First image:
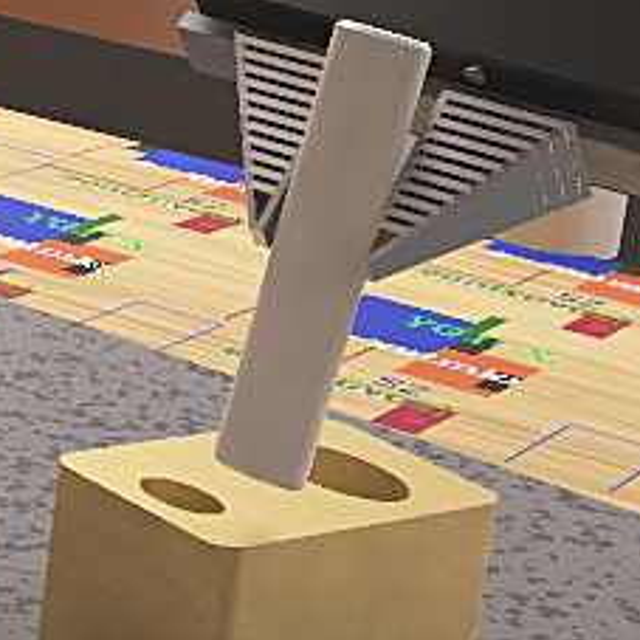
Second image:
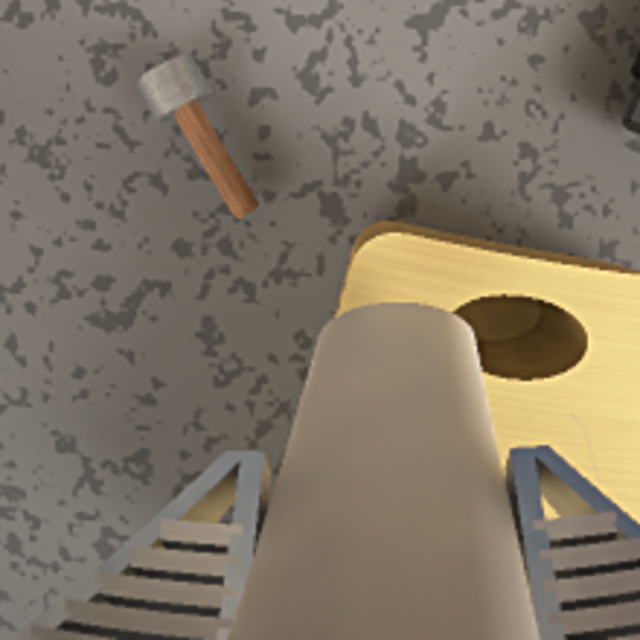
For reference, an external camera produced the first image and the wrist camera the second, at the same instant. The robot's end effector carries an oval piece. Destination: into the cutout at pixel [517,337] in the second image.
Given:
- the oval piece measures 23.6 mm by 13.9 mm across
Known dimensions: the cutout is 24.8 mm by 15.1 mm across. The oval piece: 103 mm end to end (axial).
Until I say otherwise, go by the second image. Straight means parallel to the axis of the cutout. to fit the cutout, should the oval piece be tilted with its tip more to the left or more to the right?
left
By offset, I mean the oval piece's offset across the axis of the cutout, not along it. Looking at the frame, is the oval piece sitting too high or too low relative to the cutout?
Too high
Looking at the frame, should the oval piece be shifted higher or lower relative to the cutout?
Lower
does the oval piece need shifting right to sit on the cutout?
yes
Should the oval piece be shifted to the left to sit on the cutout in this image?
No
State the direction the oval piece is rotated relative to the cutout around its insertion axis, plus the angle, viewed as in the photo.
counterclockwise, 15°
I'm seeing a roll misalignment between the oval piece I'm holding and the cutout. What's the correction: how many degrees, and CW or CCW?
15° CW
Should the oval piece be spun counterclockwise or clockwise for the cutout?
Clockwise
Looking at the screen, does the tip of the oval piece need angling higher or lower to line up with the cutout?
Lower
